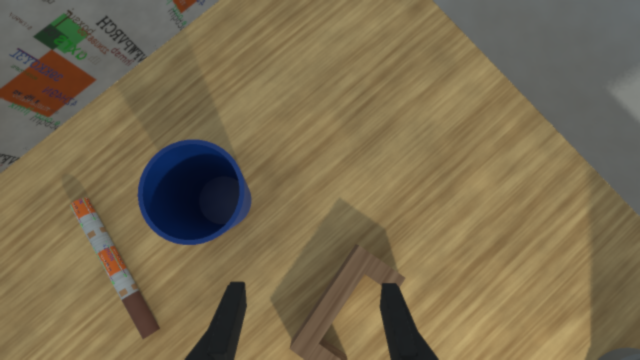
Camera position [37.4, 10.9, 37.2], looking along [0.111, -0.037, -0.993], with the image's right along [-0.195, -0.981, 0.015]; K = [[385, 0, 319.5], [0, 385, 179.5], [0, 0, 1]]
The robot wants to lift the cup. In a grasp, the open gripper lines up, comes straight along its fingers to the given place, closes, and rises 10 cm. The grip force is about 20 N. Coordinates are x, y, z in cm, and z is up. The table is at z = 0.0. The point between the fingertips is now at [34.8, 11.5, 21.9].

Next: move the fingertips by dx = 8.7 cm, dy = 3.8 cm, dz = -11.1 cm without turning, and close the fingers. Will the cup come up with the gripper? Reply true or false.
false
